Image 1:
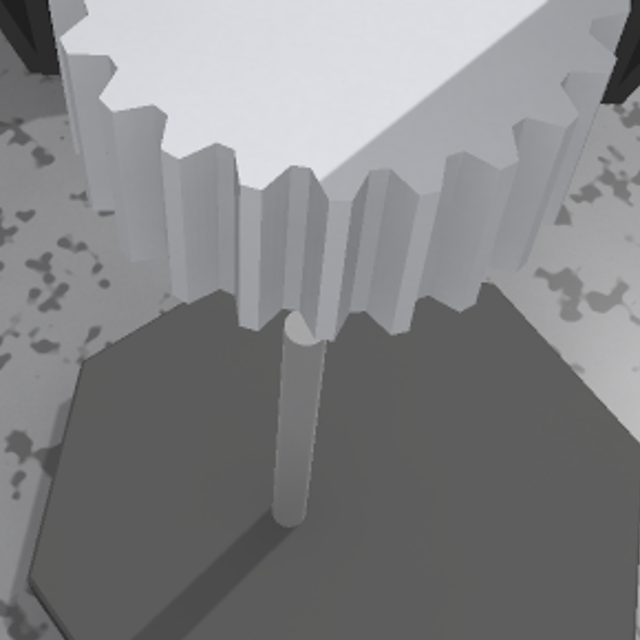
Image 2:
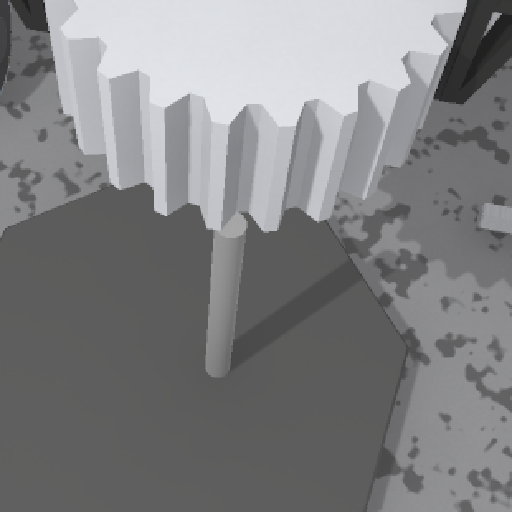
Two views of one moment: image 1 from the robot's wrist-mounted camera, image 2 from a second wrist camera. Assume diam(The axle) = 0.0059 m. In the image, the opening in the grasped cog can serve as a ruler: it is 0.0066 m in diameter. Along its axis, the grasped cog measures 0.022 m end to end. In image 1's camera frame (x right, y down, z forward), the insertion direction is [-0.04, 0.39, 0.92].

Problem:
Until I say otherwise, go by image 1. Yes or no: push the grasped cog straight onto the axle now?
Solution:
Yes. It's lined up and straight, so push it straight on.
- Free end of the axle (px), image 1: (306,326)
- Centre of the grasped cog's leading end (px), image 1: (324,125)
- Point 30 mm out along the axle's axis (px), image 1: (319,185)
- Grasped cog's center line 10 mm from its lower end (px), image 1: (330,56)
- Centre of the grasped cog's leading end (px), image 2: (244,73)
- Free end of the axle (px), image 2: (230,224)
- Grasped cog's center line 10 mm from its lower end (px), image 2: (249,22)
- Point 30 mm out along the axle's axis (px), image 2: (240,116)
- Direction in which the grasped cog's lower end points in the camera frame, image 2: [-0.03, 0.38, 0.92]
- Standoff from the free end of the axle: 39.6 mm
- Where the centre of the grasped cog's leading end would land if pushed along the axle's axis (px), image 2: (230,225)
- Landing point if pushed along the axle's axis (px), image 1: (306,324)
